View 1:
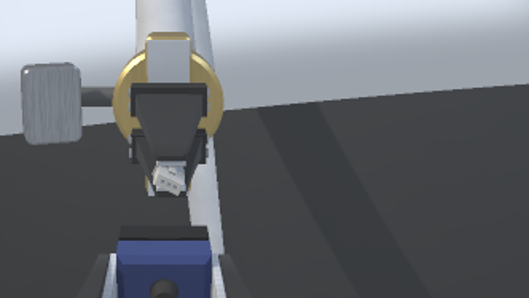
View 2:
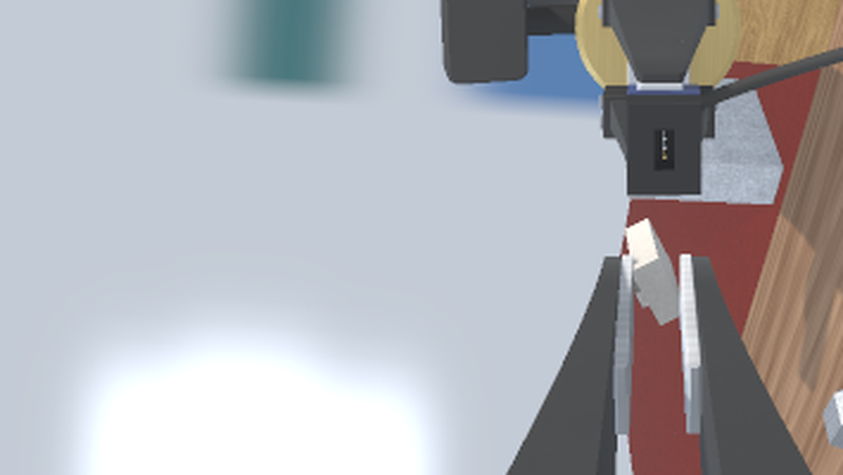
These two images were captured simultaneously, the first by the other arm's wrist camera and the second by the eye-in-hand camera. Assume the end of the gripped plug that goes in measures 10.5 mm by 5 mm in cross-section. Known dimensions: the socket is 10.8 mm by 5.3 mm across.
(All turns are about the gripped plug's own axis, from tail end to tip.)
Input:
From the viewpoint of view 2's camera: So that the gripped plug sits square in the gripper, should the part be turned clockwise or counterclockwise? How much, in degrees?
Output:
26° clockwise
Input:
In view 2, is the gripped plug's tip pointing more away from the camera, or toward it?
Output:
away
